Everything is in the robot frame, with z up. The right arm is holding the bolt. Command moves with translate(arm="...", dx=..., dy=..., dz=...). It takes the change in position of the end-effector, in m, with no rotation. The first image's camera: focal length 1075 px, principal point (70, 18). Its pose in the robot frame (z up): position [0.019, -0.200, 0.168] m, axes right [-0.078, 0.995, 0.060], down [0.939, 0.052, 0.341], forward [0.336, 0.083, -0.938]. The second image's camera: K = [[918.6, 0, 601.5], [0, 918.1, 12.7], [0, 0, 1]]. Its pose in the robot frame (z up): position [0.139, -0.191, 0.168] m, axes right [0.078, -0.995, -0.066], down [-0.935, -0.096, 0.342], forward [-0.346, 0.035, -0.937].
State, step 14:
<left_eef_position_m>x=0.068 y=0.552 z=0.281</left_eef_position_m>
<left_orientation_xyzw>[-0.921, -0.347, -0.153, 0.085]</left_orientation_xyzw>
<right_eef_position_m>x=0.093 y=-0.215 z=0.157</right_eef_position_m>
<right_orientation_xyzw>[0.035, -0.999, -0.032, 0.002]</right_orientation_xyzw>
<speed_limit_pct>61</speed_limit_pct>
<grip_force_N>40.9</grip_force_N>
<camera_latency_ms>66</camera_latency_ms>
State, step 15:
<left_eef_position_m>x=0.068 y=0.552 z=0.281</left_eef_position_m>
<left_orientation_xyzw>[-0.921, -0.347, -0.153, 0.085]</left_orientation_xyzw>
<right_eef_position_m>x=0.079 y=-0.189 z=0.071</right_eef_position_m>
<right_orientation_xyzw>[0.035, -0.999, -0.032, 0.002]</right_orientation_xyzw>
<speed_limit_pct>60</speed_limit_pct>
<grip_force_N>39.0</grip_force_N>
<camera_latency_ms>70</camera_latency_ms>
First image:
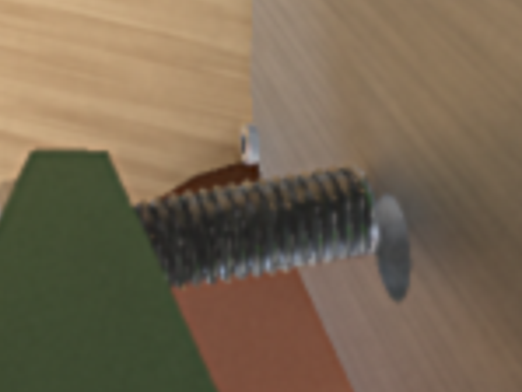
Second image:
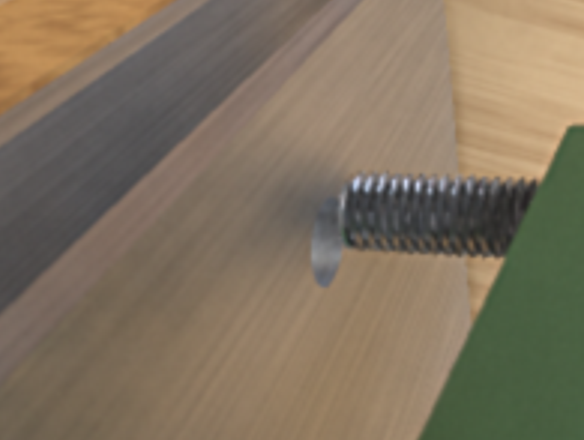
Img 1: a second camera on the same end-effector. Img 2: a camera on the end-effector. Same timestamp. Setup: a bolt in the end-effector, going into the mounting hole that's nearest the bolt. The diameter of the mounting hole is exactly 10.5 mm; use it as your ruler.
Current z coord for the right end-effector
0.071
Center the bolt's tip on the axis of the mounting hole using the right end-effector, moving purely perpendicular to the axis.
translate(arm="right", dx=0.000, dy=0.000, dz=0.007)
